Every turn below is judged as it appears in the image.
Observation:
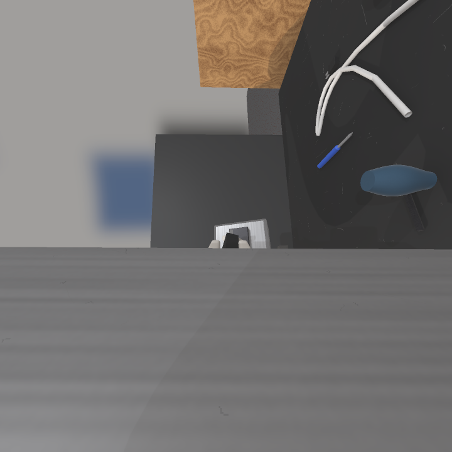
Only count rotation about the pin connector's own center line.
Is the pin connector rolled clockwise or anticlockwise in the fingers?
Clockwise
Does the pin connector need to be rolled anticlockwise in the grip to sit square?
Yes
